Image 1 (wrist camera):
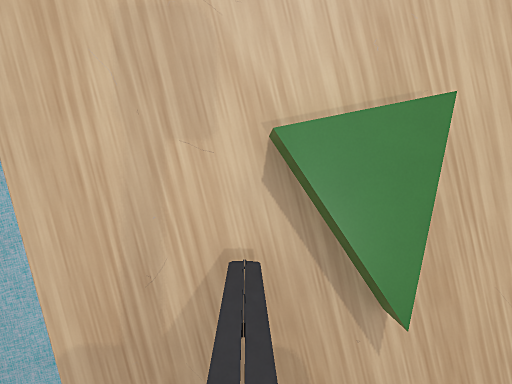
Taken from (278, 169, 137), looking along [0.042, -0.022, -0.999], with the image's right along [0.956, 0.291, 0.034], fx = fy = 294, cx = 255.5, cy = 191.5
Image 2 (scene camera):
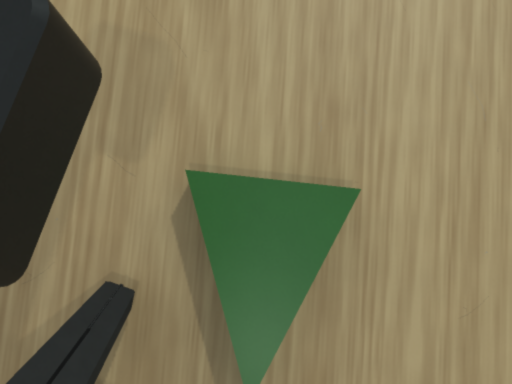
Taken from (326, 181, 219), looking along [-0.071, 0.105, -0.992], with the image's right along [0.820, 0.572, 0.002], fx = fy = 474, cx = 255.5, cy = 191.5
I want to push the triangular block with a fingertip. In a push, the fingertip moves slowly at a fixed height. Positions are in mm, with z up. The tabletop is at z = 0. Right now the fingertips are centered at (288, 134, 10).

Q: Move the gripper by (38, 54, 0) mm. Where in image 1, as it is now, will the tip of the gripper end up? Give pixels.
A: (362, 173)

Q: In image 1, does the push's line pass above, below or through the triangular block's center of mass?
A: Above it

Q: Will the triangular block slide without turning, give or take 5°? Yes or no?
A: No

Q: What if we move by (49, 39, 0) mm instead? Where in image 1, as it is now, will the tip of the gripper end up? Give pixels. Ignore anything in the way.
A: (375, 213)
